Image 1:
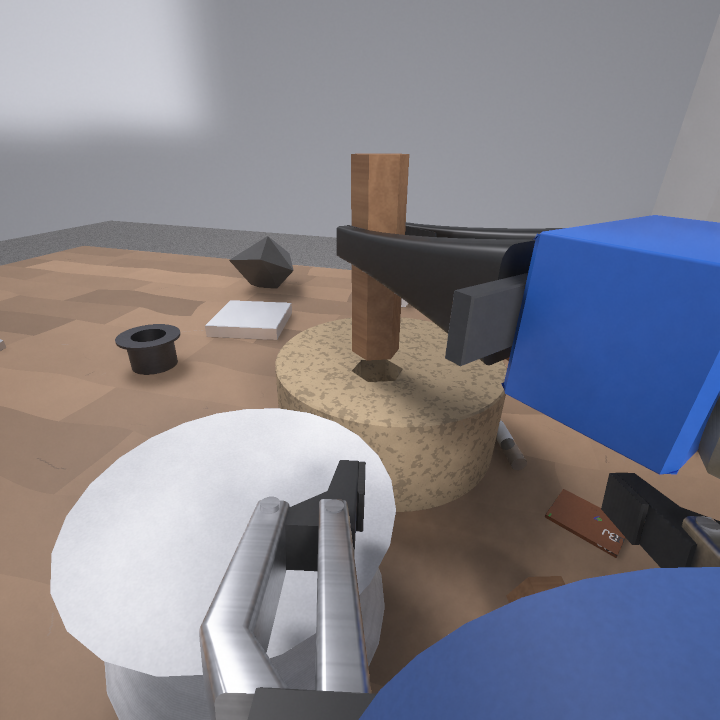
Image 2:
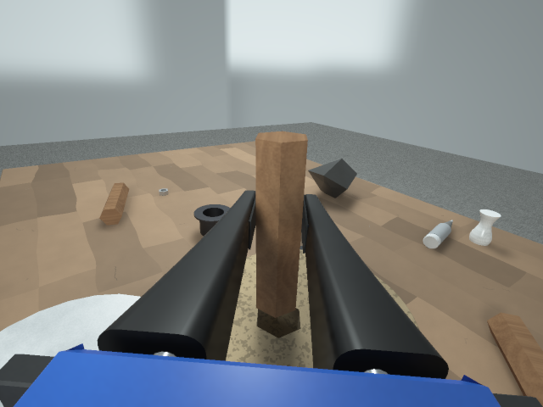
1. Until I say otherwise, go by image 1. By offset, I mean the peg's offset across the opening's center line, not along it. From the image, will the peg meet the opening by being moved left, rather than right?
No
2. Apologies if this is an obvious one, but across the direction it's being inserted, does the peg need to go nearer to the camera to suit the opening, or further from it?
further
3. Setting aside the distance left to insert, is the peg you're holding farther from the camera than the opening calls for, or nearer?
Nearer
